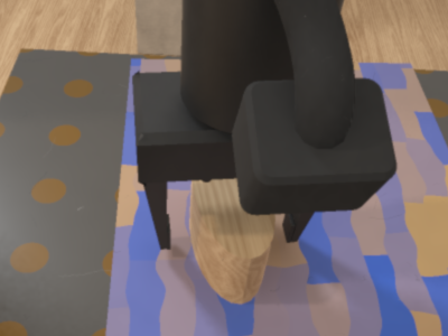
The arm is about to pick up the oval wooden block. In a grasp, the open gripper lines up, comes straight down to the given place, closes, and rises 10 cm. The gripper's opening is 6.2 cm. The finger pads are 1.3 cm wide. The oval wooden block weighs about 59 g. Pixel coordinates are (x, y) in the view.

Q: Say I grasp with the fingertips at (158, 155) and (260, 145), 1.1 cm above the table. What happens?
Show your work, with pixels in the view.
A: Way in: clear.
Between the pads: nothing. They close 0.9 cm to the side of it.
Answer: The fingers miss it, and close on air.
